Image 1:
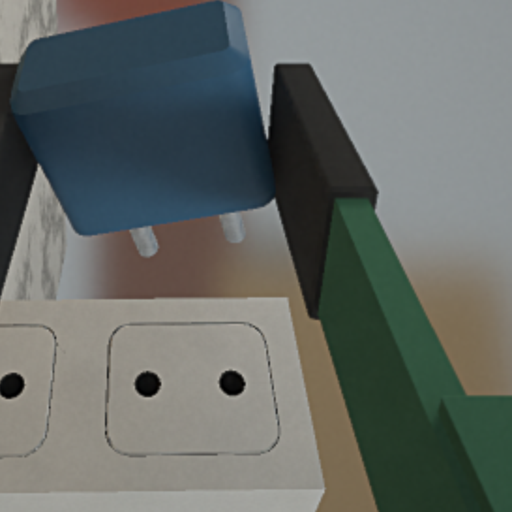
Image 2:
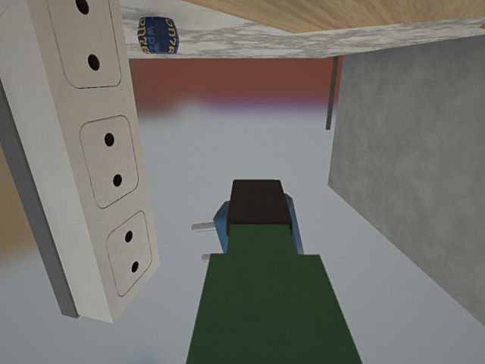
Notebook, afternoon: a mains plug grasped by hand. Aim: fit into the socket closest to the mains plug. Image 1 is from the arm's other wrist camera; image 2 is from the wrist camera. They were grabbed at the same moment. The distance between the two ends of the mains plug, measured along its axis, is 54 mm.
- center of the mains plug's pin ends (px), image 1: (191, 242)
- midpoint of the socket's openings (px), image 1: (189, 383)
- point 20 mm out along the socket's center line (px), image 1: (193, 335)
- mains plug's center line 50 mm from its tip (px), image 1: (129, 63)
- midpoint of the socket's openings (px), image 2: (132, 252)
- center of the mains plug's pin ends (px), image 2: (198, 243)
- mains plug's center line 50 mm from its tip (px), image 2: (289, 236)
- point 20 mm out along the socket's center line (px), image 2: (166, 258)
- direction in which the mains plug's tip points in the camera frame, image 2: [-0.93, 0.14, 0.33]
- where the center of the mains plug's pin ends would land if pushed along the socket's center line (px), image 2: (149, 235)
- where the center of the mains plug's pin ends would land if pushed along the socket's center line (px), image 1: (186, 320)
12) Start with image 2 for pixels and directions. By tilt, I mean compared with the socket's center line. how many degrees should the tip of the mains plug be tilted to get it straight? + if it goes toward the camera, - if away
+10°
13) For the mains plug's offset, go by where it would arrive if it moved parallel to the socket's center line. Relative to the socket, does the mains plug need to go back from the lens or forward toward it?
Forward toward the lens, 12.0 mm.
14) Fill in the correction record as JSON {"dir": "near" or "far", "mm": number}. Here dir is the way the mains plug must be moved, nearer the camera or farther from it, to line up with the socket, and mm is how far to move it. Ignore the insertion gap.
{"dir": "near", "mm": 12.0}
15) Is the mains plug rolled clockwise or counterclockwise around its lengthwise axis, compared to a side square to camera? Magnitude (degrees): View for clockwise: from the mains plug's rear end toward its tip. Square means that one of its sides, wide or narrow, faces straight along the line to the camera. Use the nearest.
counterclockwise, 31 degrees
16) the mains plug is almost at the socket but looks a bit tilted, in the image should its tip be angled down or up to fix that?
its tip should be angled up.
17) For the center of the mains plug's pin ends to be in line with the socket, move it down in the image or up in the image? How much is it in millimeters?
down, 9.8 mm
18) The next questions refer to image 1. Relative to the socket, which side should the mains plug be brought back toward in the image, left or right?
Right
